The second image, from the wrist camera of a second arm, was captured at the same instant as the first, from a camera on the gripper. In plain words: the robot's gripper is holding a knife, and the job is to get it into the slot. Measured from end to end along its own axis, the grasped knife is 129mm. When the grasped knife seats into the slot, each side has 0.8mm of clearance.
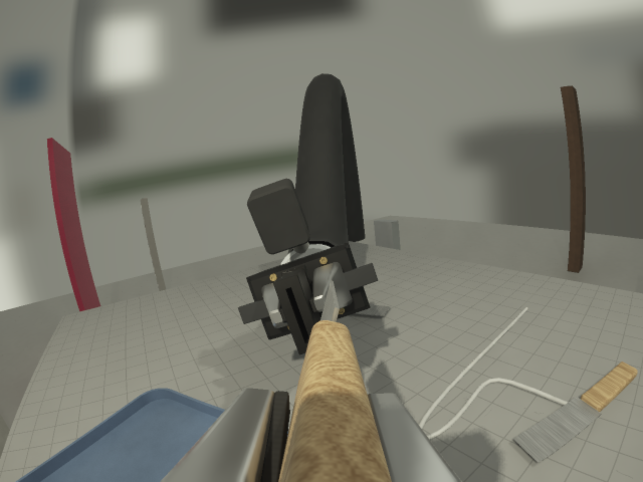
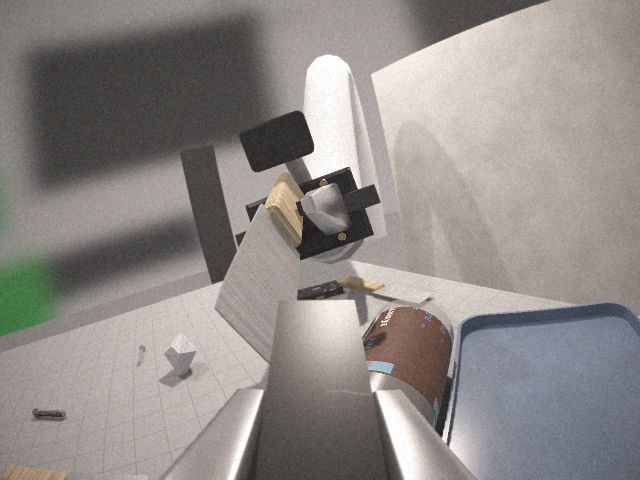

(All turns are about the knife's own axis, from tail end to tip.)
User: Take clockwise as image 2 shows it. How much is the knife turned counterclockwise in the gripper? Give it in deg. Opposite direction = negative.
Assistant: +11.8

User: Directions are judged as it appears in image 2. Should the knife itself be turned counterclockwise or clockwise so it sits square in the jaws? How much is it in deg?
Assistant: 11.8° clockwise

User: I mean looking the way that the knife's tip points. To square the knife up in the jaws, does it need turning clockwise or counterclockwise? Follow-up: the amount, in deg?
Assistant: 11.8° counterclockwise

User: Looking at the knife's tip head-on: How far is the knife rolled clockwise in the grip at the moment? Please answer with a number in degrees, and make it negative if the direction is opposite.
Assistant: -11.8
